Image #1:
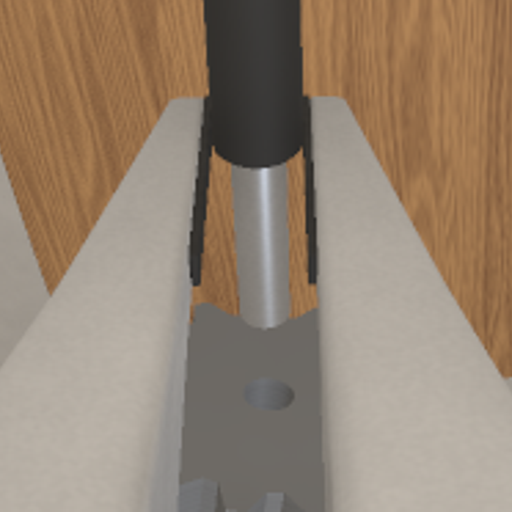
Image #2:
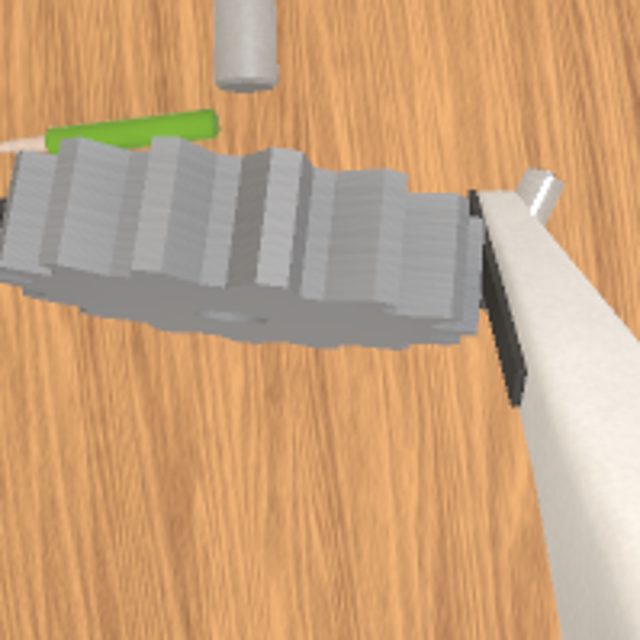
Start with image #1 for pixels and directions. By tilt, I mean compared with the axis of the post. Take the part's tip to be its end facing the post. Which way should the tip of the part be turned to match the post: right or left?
Left

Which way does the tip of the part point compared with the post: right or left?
Right

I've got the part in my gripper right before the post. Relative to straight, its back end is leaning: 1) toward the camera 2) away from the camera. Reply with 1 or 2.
1

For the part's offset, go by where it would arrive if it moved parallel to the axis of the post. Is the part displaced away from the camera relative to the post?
No
